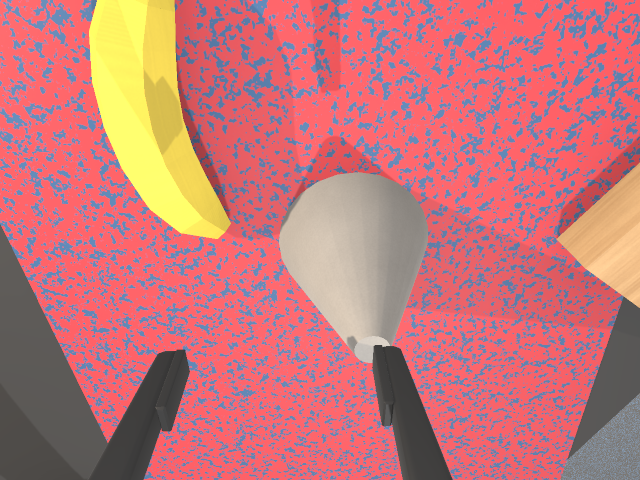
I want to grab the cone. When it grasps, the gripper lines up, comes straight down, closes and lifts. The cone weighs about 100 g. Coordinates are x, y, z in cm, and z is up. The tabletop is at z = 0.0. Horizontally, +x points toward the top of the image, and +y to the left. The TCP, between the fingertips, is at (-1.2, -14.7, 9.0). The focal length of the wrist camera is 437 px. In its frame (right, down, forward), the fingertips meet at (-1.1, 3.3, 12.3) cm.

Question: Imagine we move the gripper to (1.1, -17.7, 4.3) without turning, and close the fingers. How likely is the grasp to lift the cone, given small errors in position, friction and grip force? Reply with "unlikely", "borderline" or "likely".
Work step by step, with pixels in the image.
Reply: Open fingertips: (296, 211) and (445, 209)
Their height above the table: 4.3 cm
Way in: clear.
Between the pads: nothing. They close 1.6 cm to the side of it.
Answer: unlikely

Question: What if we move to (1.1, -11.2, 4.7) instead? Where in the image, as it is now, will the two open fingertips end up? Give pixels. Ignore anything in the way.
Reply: (103, 220) and (257, 217)

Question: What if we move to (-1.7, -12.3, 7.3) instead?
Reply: (128, 332) and (291, 329)
